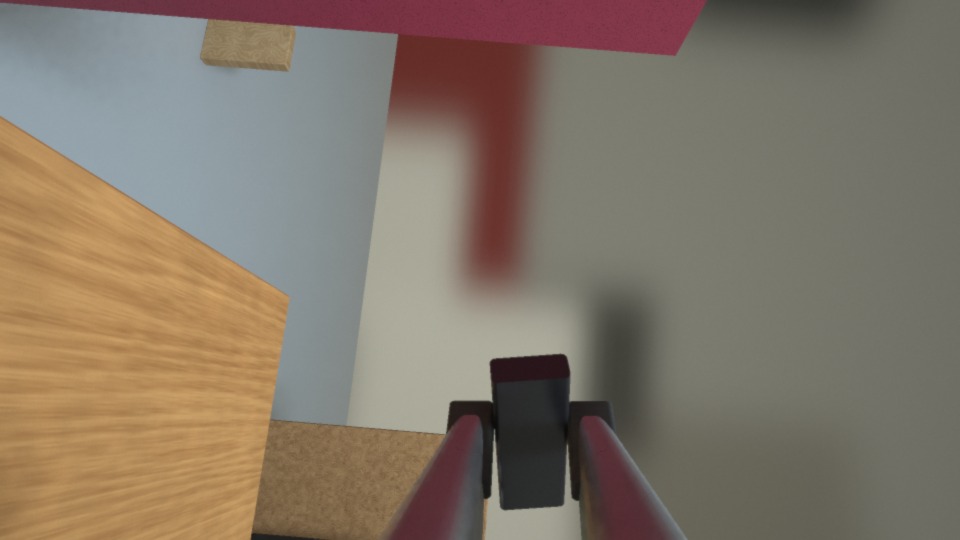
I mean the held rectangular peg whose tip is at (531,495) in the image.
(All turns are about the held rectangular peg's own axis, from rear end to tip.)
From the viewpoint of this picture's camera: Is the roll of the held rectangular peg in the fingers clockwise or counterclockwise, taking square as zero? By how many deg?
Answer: 5° counterclockwise
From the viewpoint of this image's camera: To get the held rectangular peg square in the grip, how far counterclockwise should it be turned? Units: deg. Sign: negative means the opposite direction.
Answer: -5
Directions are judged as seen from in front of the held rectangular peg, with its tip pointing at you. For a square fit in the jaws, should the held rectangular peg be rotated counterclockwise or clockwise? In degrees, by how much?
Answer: 5° counterclockwise
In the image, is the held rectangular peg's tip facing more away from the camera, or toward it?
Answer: away
